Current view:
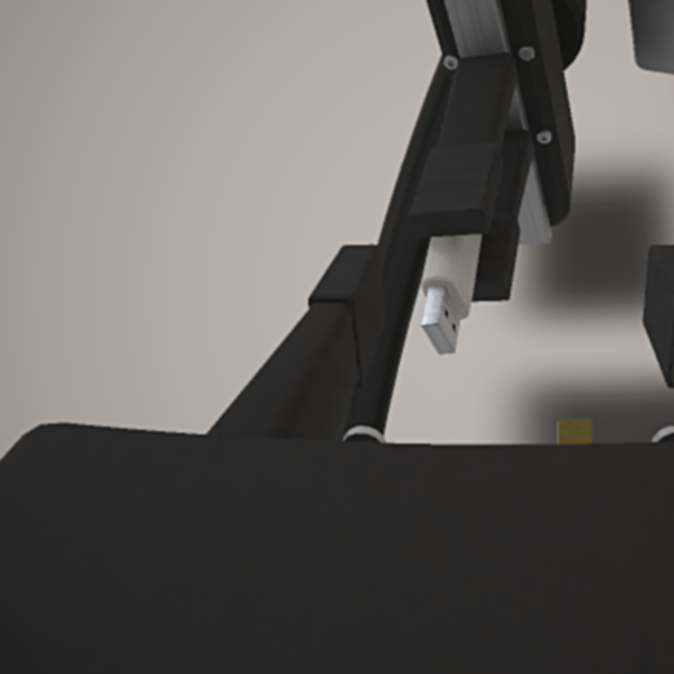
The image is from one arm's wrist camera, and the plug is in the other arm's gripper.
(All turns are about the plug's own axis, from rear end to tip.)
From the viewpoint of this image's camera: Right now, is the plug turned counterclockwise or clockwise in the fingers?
counterclockwise
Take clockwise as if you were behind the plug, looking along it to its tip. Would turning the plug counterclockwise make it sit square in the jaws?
yes
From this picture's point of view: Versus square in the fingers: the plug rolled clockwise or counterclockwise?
counterclockwise
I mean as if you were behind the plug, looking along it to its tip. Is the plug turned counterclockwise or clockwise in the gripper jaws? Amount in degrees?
4.8 degrees clockwise
